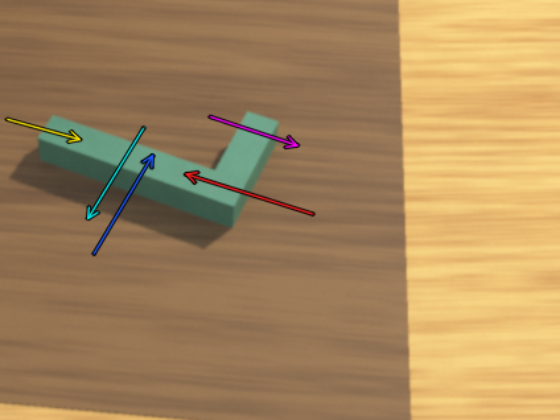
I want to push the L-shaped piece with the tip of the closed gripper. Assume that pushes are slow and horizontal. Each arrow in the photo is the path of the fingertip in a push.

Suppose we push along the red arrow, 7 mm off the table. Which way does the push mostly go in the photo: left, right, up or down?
left

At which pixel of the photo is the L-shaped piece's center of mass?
(171, 166)

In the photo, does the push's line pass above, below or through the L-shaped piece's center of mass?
Through it

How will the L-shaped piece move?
It slides along with almost no turn.
